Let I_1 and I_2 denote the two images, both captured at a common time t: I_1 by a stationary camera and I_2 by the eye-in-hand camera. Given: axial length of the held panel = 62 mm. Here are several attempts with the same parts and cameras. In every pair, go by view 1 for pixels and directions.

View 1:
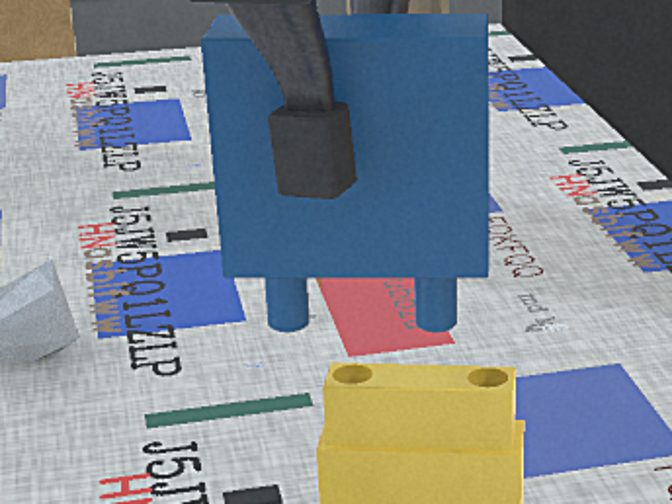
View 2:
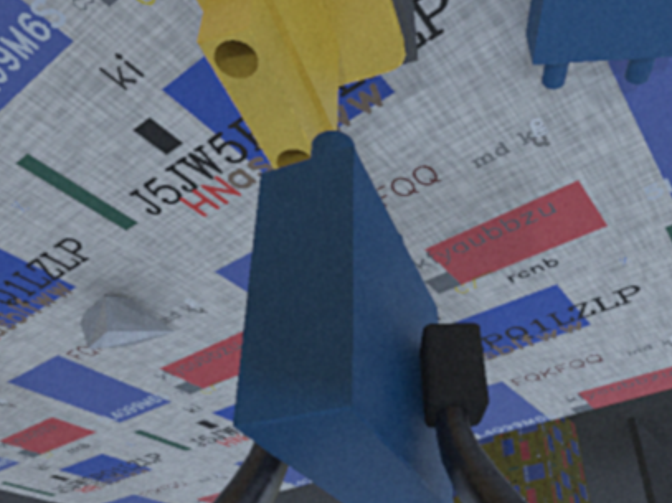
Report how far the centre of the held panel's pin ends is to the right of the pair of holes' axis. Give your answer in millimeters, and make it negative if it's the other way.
-11.9

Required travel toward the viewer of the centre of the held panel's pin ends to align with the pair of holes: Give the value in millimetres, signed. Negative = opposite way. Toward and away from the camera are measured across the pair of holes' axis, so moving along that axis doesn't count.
-17.9

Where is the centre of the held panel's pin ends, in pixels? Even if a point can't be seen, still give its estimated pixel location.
(362, 324)

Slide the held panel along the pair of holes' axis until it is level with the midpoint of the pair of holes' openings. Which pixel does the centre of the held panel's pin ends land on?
(367, 417)

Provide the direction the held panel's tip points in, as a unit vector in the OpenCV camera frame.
[0.01, 0.88, 0.47]

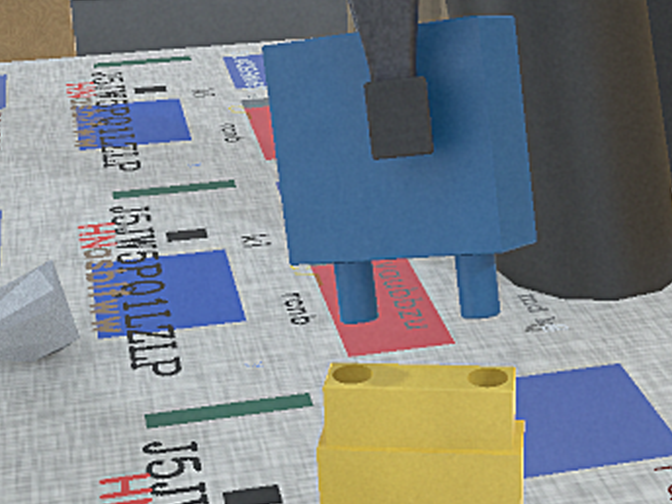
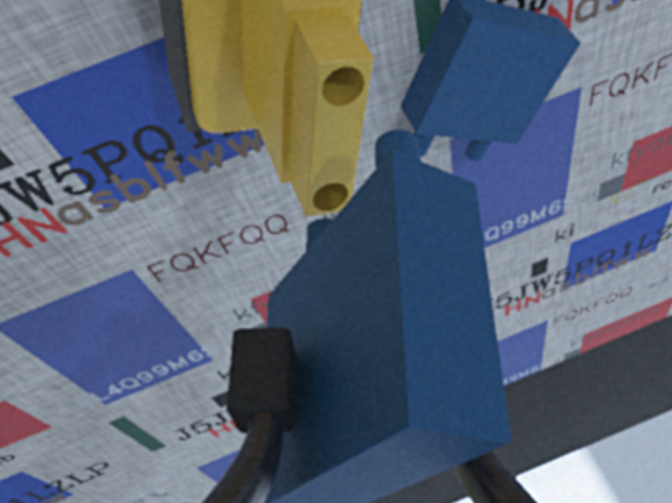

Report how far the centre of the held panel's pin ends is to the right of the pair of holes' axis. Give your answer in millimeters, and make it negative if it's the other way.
0.2

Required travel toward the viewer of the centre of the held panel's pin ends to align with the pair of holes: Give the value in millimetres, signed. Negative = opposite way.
0.0

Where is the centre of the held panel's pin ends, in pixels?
(419, 319)

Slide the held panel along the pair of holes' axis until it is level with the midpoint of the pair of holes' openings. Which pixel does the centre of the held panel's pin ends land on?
(420, 375)

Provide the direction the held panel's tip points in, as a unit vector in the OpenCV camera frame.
[0.11, 0.98, 0.17]

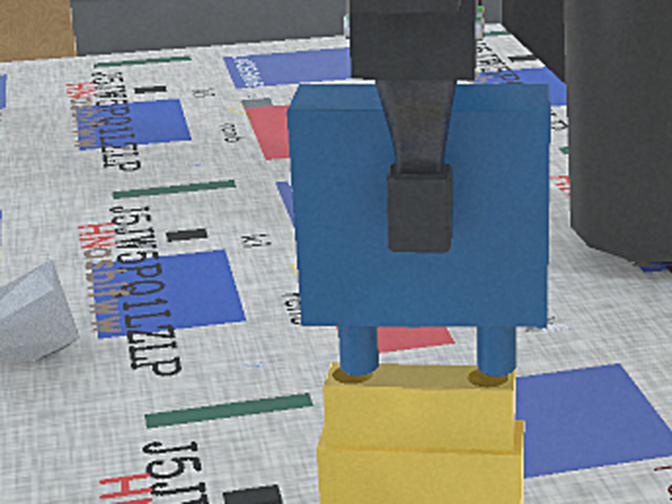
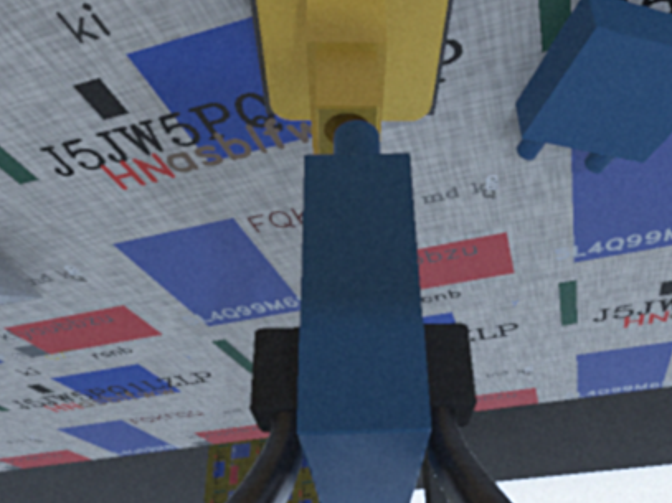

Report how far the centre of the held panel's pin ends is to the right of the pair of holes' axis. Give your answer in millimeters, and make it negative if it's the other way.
1.8

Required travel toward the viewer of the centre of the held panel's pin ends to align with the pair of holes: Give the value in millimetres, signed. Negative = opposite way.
-2.5

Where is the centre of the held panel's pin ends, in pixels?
(428, 368)

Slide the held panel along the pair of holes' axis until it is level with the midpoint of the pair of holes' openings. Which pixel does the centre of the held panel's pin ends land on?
(428, 380)

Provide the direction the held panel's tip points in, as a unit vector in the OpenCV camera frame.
[0.01, 0.88, 0.47]
